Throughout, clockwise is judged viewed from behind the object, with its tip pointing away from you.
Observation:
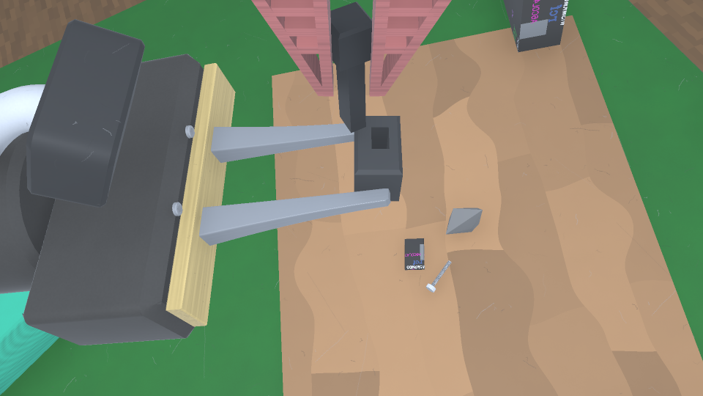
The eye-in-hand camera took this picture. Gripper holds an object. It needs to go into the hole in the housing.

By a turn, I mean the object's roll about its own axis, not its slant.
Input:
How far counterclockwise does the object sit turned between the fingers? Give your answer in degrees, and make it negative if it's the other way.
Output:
27
